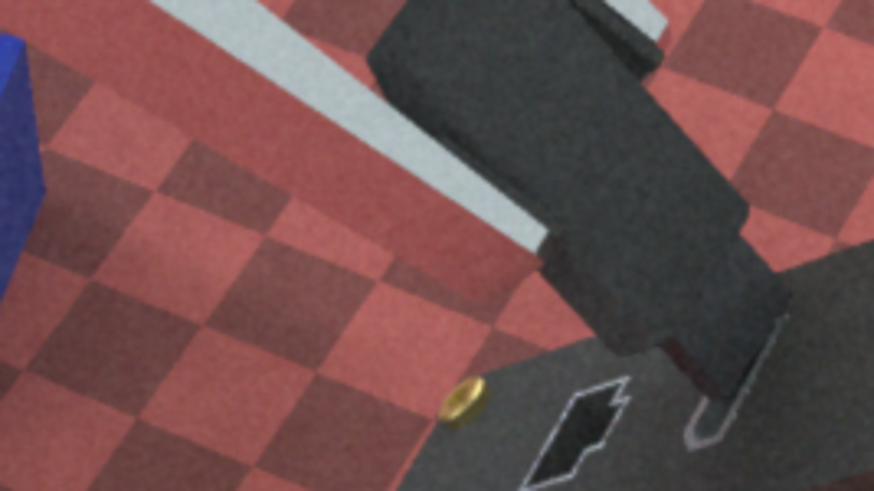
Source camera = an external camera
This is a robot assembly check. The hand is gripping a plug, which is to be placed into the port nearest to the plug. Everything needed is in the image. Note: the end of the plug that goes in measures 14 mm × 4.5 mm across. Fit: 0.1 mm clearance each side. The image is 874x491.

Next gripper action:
Turn the plug 2° counterclockwise, as seen from its rear end. Move the plug 3.4 mm left and 2.4 mm closer to the camera. Then slide it straight in.
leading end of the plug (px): (747, 350)
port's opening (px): (730, 385)
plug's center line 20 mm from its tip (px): (611, 201)
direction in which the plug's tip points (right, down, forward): [0.64, 0.69, 0.32]
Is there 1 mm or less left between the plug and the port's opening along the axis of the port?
yes
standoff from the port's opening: 0.4 mm
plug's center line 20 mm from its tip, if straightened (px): (608, 206)
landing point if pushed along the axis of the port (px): (749, 352)
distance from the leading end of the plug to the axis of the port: 4.2 mm
